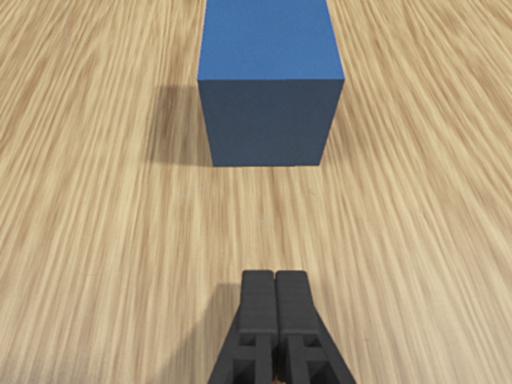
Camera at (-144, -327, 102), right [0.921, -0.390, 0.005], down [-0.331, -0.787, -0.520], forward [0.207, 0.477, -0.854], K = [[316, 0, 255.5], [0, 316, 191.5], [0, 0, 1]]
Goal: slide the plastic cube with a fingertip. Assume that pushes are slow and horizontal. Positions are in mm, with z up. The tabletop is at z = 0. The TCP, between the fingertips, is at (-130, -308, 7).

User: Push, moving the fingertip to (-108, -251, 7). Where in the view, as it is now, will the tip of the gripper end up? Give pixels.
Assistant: (265, 135)

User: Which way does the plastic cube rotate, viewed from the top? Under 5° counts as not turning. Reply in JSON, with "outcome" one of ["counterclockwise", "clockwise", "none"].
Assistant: {"outcome": "none"}
